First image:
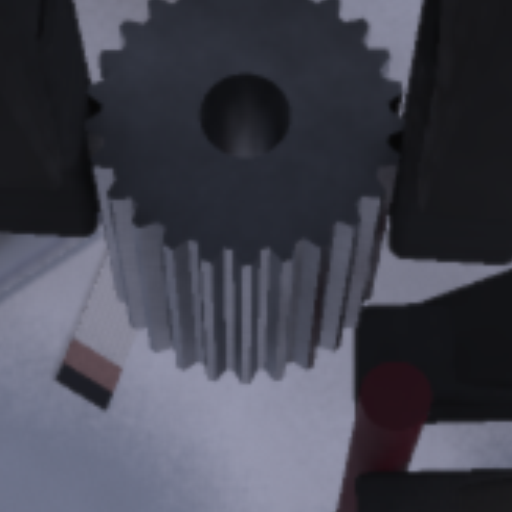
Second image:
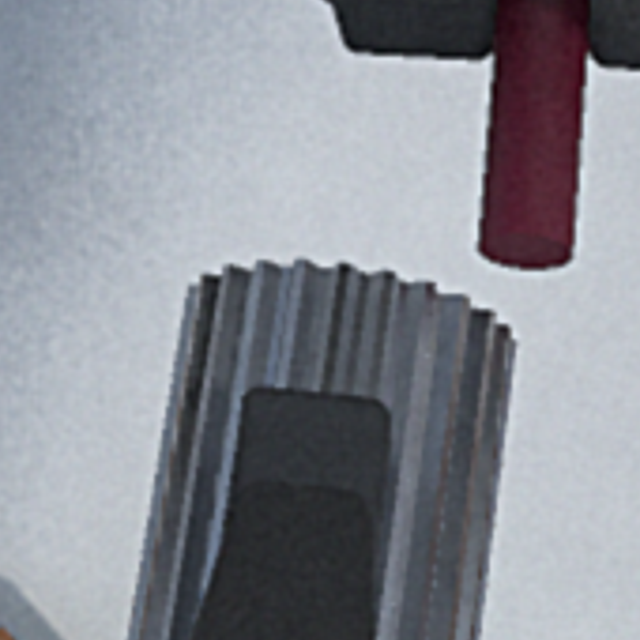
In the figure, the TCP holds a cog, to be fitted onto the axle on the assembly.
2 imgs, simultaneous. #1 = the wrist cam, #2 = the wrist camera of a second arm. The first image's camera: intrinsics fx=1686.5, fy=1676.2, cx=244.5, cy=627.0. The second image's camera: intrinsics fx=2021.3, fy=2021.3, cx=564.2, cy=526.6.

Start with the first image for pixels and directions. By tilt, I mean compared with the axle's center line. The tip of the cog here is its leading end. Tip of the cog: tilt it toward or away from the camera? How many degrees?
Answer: Away, 2.6°
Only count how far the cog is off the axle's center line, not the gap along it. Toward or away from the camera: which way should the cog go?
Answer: Toward the camera
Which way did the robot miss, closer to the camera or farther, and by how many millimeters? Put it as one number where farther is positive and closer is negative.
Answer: +10 mm
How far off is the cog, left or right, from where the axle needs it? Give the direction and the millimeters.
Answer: 13 mm left
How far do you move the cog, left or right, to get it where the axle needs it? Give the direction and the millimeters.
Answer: 13 mm right
